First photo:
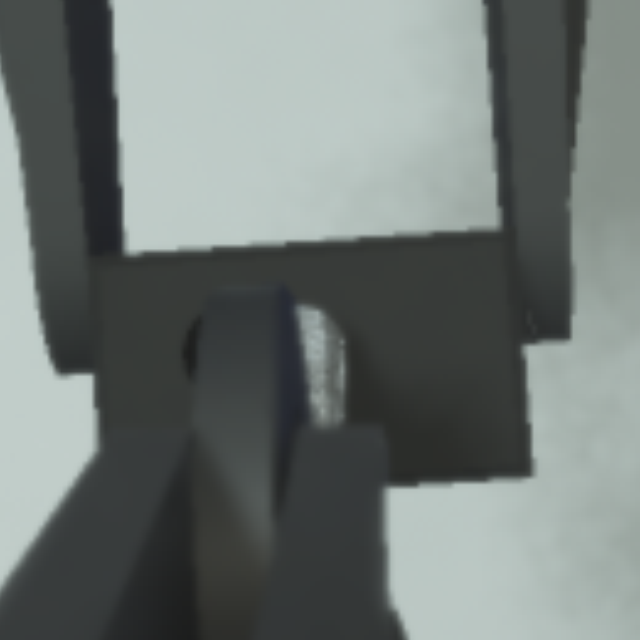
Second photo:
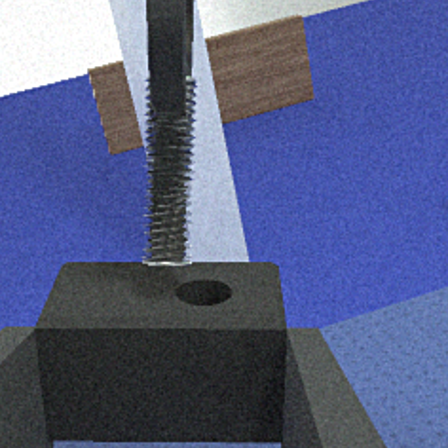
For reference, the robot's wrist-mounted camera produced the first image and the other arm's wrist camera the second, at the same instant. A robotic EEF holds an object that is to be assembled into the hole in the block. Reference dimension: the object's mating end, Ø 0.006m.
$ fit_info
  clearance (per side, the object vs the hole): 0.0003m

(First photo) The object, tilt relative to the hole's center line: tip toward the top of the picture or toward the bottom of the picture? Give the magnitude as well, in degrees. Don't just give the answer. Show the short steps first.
Tip at (299, 348)
30 mm back along its center line: (267, 558)
If it were straight, that would be at (266, 320)
The difference has a component of 237.6 px toward the bottom of the picture
At about 21.02 px/mm, that's 237.6 / 21.02 = 11.3 mm
Its back end leans asin(11.3 / 30) = 22° that way, so its tip points toward the top of the picture
So: 22° up

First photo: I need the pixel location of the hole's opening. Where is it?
(235, 353)

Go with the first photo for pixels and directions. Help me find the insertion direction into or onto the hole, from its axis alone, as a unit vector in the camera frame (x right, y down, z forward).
[0.00, 0.10, 0.99]

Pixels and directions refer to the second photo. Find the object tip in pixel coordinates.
(166, 265)

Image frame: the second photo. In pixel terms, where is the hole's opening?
(203, 292)

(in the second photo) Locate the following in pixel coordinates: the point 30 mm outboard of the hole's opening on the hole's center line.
(200, 26)

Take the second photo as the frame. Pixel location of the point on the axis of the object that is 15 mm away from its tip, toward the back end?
(170, 133)

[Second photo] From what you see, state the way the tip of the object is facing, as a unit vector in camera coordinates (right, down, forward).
[-0.03, 1.00, 0.06]

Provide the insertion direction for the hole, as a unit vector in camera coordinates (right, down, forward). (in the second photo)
[0.01, 0.90, 0.43]

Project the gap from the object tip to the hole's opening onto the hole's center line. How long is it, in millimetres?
3.4 mm

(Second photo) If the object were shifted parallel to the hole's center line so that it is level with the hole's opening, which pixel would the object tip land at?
(167, 291)

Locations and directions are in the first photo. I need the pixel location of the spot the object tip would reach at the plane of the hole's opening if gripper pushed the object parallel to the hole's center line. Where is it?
(301, 351)

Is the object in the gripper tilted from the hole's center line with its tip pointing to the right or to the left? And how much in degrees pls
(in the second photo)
3° left

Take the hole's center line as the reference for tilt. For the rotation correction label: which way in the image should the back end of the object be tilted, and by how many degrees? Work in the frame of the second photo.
Left, 3°

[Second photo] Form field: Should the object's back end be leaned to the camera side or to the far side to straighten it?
The back end should be leaned 22° to the camera side.

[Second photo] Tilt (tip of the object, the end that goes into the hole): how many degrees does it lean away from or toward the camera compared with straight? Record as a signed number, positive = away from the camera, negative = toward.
-22°

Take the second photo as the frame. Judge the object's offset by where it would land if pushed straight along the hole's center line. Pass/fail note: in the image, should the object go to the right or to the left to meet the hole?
To the right

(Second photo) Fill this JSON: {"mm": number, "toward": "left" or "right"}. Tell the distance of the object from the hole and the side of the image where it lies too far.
{"mm": 4.2, "toward": "left"}
